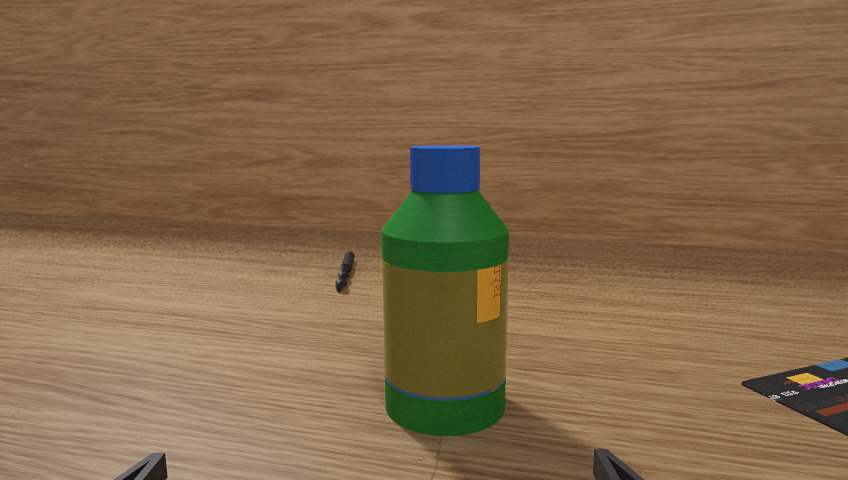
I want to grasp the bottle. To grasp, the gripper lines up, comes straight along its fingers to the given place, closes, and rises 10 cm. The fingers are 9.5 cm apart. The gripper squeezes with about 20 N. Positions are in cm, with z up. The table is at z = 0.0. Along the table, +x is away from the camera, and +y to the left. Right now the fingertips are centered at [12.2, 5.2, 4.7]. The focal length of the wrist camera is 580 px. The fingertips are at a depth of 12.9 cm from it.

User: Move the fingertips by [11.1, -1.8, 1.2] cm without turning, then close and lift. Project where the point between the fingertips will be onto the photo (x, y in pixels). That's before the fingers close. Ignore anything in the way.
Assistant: [443, 277]

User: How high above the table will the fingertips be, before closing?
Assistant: 5.9 cm

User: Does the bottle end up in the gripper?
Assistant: Yes

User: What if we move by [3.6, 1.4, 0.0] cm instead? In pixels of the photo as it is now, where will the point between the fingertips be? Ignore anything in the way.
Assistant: [339, 389]

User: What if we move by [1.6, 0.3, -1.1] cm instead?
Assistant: [373, 465]

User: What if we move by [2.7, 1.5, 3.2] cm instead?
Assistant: [325, 289]

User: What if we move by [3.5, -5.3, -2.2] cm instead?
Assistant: [575, 458]

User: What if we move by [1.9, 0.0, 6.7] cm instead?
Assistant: [379, 152]
